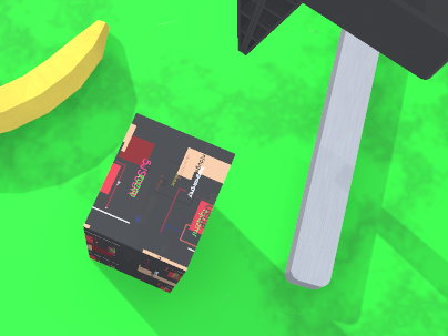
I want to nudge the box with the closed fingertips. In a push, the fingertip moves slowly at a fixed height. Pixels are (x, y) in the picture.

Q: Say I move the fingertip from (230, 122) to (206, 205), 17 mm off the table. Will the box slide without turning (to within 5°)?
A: No.
